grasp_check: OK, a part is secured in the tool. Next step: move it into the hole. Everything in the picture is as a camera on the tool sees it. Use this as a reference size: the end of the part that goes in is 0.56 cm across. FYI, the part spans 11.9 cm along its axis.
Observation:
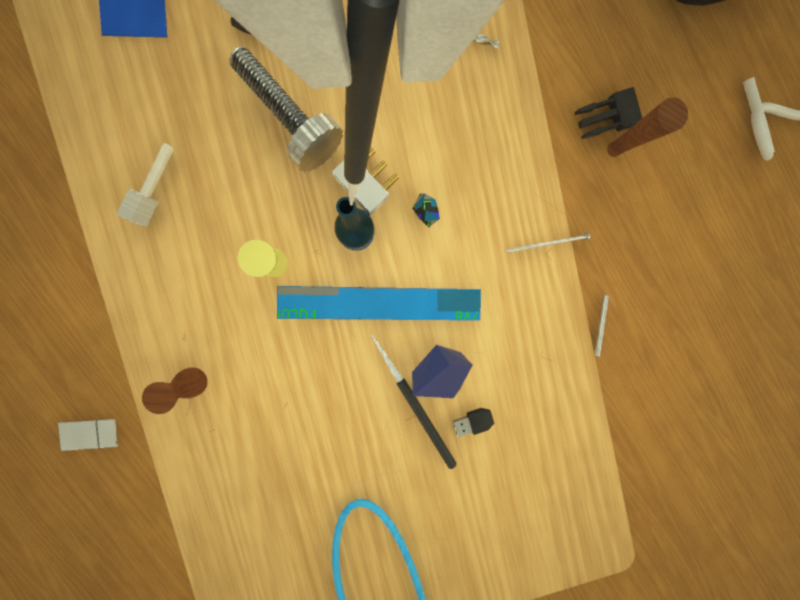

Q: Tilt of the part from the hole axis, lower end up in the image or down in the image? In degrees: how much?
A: 1° down

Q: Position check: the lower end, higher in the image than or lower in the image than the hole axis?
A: Lower

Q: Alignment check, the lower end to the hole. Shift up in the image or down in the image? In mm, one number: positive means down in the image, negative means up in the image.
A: -1.5

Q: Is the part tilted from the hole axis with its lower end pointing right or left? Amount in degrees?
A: 6° left
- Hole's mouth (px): (346, 206)
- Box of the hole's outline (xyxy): [338, 199, 353, 214]
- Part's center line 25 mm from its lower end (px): (352, 187)
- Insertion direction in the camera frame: [-0.08, -0.05, 1.00]
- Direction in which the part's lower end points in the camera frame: [-0.18, -0.04, 0.98]

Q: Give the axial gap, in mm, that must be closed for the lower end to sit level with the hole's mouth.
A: Hard to tell when looking along the axis: roughly 9 to 28 mm. A side view would help.
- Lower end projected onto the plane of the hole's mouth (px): (353, 209)
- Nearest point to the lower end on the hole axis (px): (343, 200)
